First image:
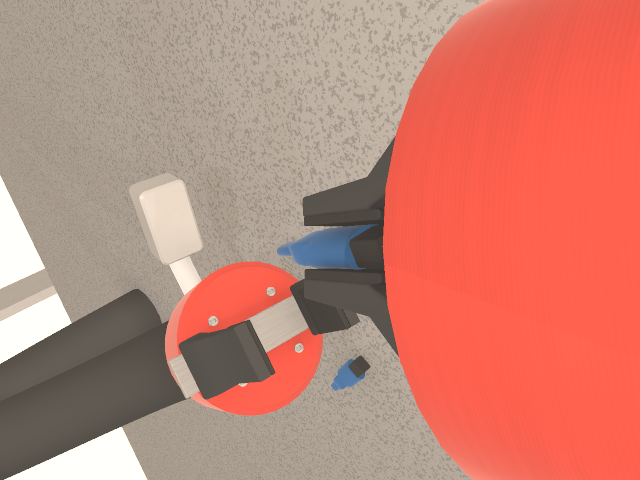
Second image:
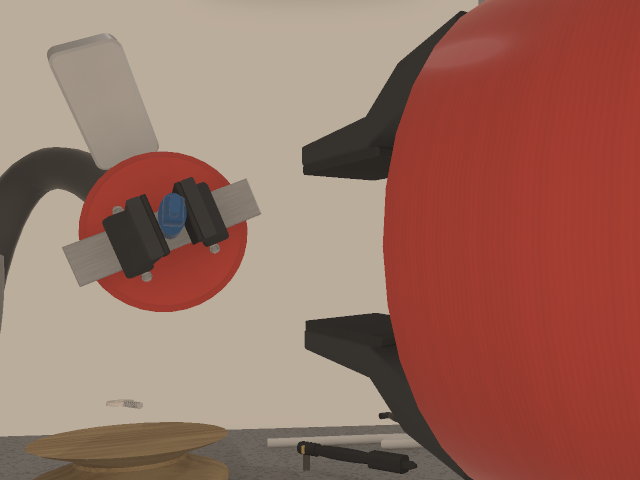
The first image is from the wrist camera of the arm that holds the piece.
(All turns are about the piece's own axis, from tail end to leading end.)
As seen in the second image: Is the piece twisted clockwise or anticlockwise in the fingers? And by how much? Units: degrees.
clockwise, 25.3°
